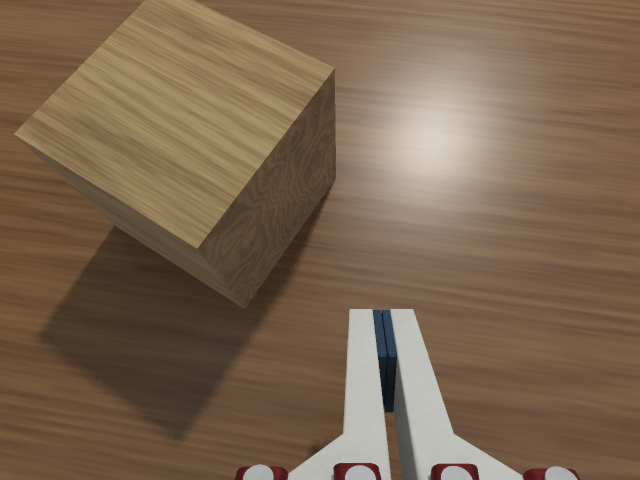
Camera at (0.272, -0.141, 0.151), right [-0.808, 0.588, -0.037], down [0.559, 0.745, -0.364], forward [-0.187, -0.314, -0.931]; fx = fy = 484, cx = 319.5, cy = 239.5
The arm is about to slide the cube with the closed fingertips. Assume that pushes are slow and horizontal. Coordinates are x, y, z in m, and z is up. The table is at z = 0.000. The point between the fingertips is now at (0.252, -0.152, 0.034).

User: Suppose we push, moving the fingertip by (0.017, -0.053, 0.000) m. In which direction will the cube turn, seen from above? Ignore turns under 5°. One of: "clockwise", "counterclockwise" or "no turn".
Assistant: clockwise

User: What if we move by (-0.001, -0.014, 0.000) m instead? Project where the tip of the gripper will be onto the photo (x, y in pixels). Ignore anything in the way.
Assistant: (346, 289)
